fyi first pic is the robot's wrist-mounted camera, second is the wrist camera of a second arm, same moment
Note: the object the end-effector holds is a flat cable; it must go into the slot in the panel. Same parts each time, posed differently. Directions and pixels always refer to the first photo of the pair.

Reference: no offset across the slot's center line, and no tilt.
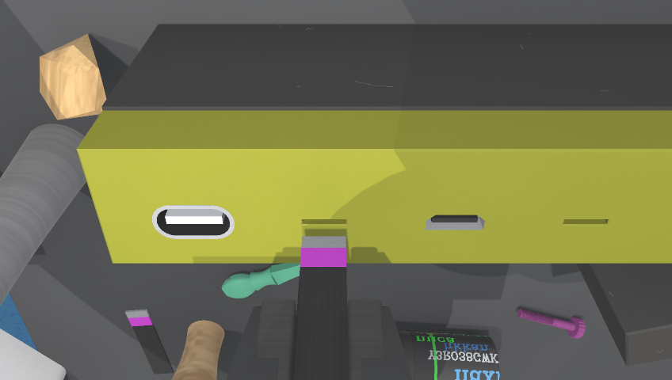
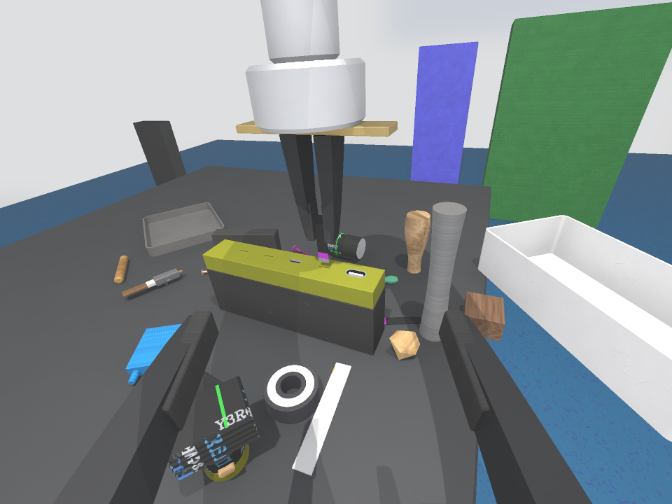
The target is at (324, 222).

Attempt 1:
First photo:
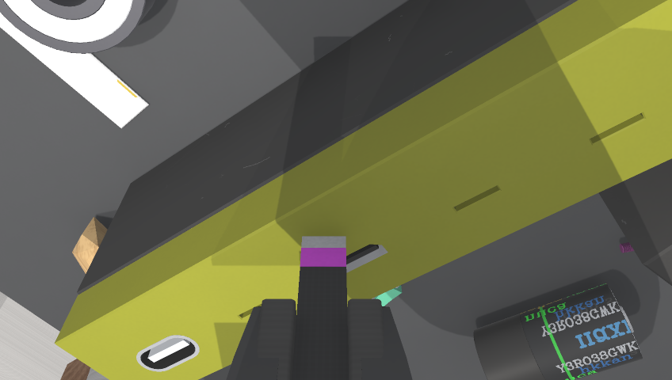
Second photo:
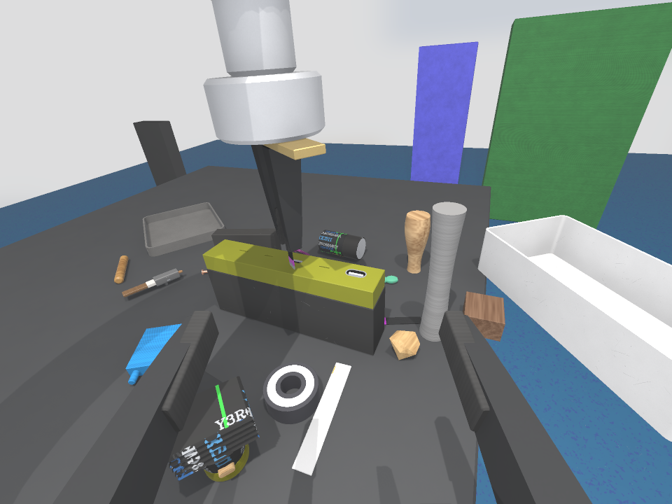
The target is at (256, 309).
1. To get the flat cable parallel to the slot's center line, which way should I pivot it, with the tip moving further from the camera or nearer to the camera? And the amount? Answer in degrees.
0 deg

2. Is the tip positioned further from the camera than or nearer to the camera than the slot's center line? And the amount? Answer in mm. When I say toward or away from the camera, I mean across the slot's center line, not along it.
nearer, 26.8 mm

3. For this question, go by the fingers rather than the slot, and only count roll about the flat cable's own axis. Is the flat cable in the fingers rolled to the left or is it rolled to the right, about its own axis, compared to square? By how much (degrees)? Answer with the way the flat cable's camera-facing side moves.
0 deg
